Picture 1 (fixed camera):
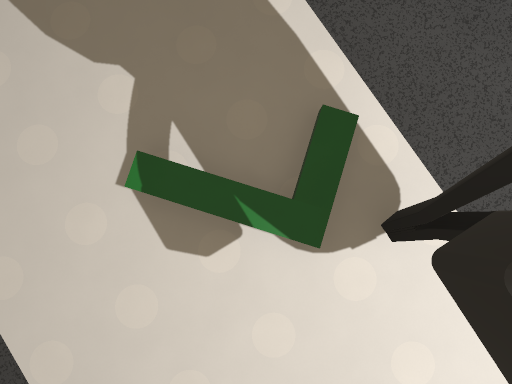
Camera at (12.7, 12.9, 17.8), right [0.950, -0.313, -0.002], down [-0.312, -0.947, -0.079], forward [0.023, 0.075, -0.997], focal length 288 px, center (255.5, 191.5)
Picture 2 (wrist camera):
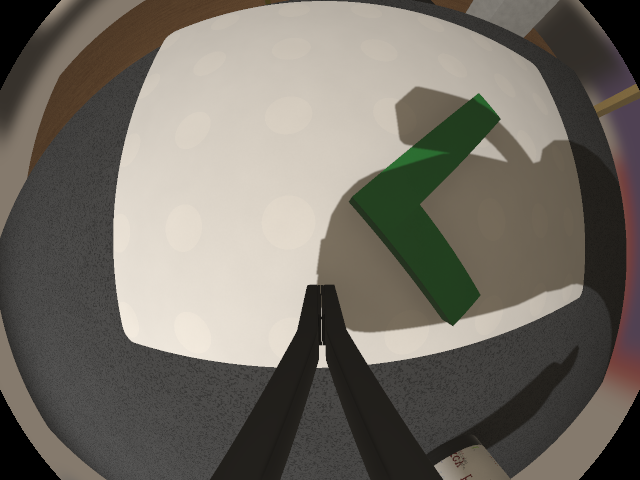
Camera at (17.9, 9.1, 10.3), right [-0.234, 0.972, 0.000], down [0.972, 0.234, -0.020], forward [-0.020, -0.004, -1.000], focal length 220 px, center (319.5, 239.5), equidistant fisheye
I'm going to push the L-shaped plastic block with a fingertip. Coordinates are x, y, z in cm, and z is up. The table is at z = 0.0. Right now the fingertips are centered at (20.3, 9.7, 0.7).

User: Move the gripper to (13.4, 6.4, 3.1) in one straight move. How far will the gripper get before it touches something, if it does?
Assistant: All the way

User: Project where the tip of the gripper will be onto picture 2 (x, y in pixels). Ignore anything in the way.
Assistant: (278, 112)

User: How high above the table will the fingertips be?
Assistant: 3.1 cm
